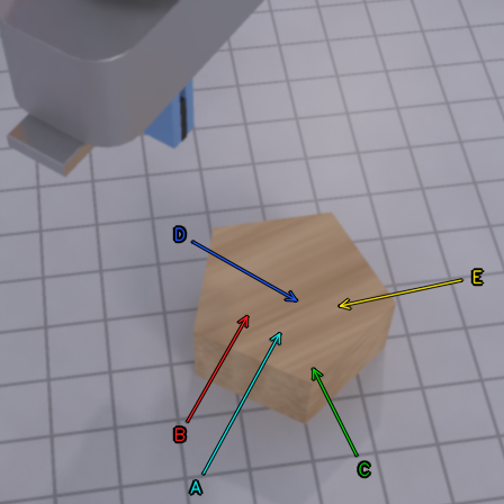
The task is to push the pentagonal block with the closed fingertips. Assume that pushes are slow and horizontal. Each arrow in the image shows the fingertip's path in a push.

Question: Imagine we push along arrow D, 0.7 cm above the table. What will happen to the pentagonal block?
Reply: It slides, and turns clockwise by about 15° (seen from above).
